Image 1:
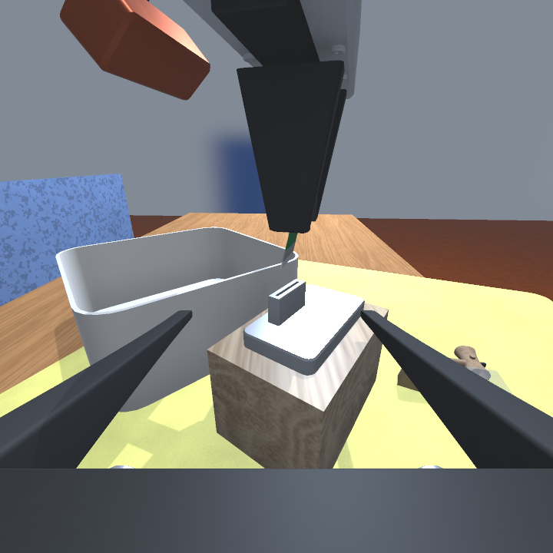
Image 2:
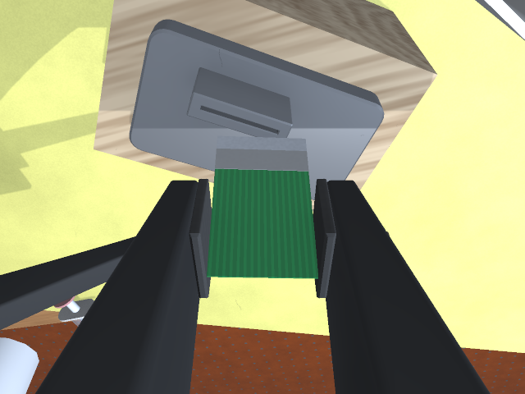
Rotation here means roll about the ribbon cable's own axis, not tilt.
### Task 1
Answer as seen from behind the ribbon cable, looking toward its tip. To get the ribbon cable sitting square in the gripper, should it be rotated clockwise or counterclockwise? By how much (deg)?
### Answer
counterclockwise, 3°
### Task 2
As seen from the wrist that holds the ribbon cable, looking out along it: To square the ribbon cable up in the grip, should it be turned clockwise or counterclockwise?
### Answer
counterclockwise
